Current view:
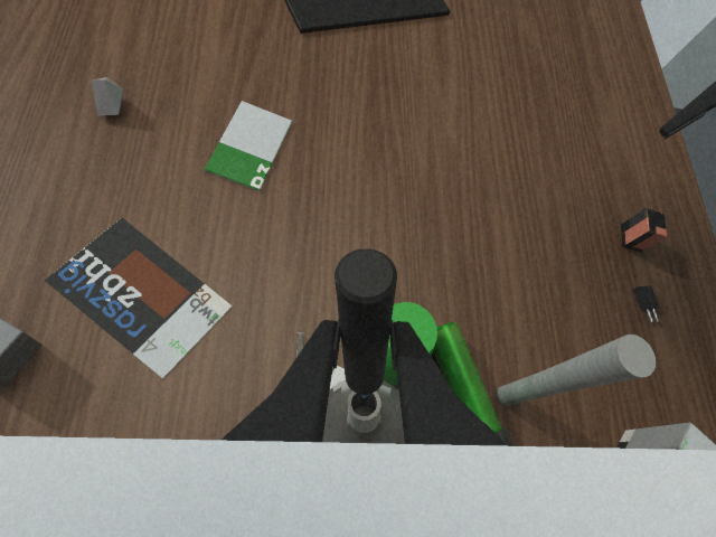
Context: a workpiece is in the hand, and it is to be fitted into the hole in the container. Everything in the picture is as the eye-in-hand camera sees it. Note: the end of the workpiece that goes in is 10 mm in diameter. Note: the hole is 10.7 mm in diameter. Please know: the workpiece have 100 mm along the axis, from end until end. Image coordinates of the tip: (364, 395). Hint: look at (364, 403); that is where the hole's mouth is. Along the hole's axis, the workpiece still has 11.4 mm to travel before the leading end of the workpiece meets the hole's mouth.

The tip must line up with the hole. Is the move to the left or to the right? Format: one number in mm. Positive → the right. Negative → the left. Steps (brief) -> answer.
Tip at (364, 395), hole at (364, 403)
Gap along the axis ≈ 11.4 mm
Pushed straight in, it lands at (364, 402)
Its miss has a component of 0.0 px to the left
Scale that way ≈ 2.41 px/mm
Offset = 0.0 / 2.41 = 0.0 mm
So: 0.0
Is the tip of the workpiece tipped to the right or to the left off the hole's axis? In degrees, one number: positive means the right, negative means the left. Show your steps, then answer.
Tip at (364, 395)
50 mm back along its center line: (364, 352)
If it were straight, that would be at (364, 352)
The difference has a component of 0.0 px to the right
At about 3.29 px/mm, that's 0.0 / 3.29 = 0.0 mm
Its back end leans asin(0.0 / 50) = 0° that way
So: 0
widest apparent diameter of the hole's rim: 26 px
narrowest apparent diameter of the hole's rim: 26 px
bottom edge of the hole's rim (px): (364, 416)
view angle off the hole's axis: 14 deg
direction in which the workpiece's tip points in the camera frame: [0.01, 0.49, 0.87]
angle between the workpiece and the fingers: 46 deg
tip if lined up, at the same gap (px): (364, 396)
